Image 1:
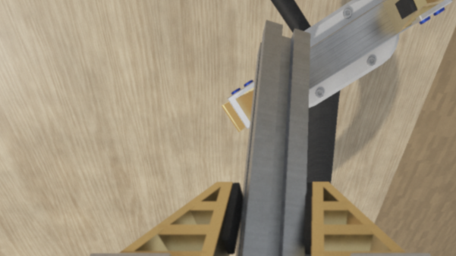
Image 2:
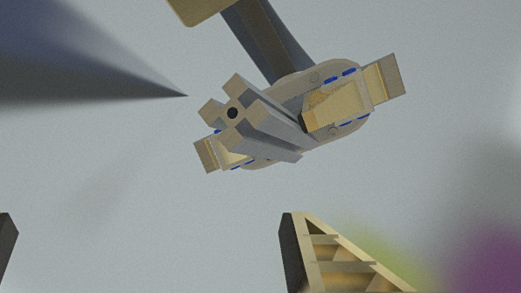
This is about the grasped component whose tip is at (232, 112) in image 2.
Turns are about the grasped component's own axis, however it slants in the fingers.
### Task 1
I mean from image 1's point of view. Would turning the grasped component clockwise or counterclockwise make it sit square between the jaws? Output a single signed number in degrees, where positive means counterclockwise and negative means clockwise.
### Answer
20
